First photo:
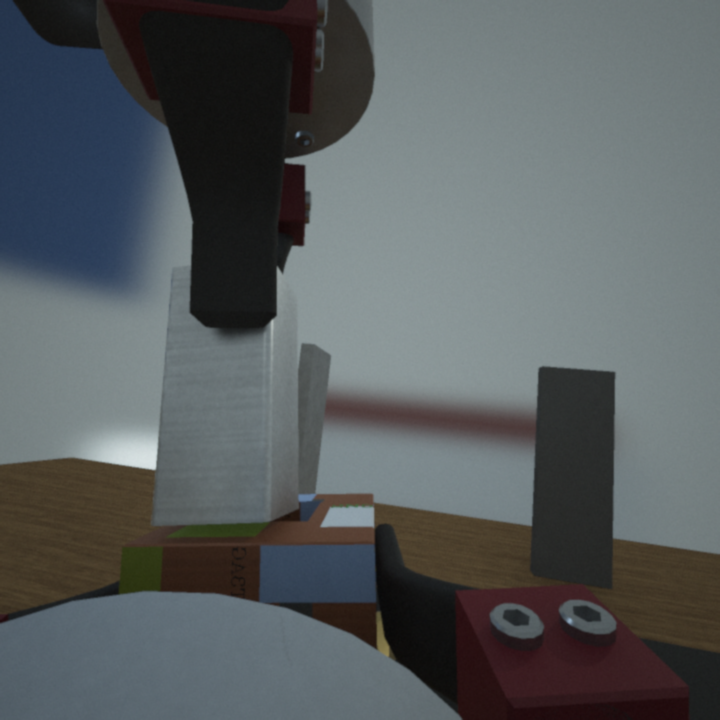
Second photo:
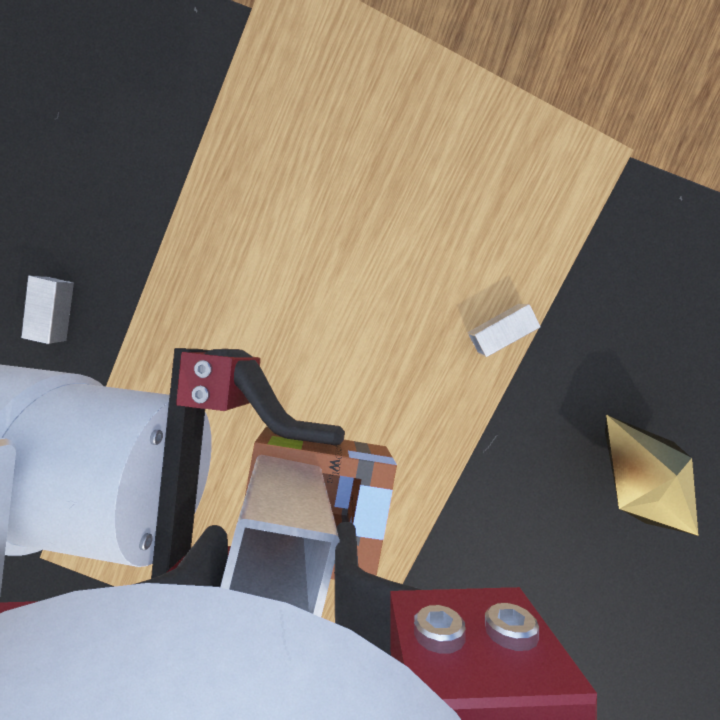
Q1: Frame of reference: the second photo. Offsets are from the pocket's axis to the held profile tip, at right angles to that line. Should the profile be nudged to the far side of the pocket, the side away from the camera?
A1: Yes
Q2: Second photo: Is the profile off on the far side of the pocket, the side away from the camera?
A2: No
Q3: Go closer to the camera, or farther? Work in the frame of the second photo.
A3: Farther.
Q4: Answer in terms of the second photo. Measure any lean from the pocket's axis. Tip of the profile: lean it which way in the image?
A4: Right
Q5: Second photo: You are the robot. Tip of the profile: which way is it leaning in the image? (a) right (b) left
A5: b
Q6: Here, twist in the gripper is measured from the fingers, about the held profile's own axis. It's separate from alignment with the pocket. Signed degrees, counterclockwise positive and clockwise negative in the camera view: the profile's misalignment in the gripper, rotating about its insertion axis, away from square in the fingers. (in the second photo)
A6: -15°
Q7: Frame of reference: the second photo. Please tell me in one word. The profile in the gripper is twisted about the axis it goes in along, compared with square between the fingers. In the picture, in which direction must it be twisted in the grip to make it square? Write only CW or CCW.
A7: CCW
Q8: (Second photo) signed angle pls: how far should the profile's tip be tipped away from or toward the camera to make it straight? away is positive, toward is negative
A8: -2°
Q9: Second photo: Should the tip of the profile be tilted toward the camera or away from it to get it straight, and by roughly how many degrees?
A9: Toward the camera, 2°
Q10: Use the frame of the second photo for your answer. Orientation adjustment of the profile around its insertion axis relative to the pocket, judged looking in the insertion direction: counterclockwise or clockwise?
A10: counterclockwise
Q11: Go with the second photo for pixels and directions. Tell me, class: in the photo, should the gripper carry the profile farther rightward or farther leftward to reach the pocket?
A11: It should carry it farther rightward.
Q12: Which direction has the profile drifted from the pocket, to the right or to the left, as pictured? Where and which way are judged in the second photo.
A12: It has drifted to the left.
